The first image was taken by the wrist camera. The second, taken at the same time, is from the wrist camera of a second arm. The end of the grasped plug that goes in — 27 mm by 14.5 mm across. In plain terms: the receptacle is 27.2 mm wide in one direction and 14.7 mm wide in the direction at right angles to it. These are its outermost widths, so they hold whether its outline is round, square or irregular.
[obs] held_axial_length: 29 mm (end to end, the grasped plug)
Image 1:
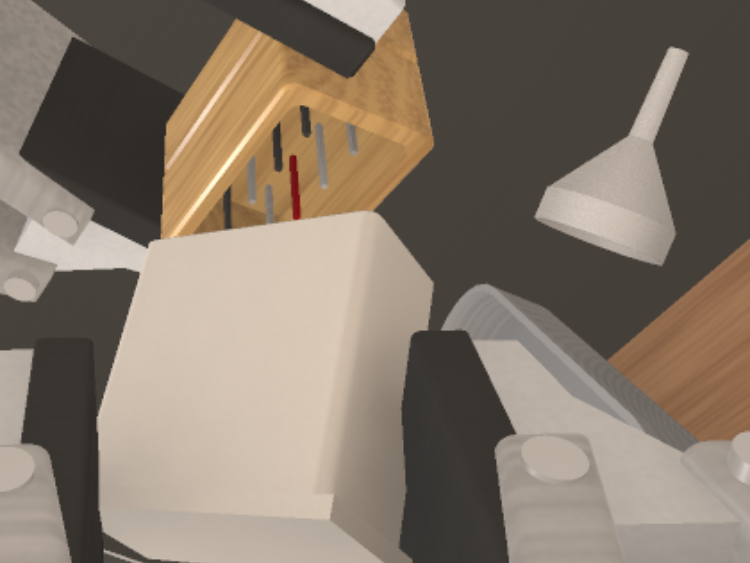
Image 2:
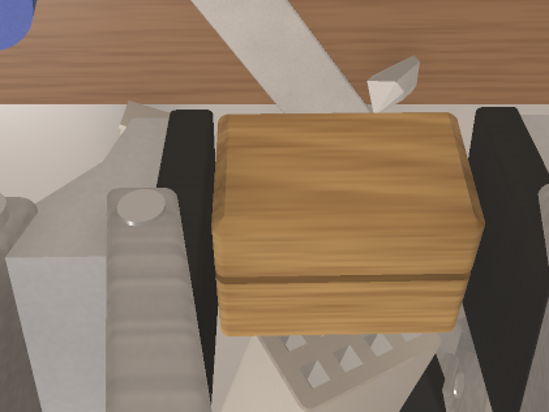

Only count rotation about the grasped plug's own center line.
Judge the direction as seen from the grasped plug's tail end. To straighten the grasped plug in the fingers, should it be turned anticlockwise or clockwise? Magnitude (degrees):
Clockwise, 35°

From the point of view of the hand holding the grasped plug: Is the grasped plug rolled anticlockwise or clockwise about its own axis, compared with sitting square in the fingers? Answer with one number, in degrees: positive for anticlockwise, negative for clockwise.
+35

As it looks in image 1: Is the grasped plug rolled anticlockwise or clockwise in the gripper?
Anticlockwise
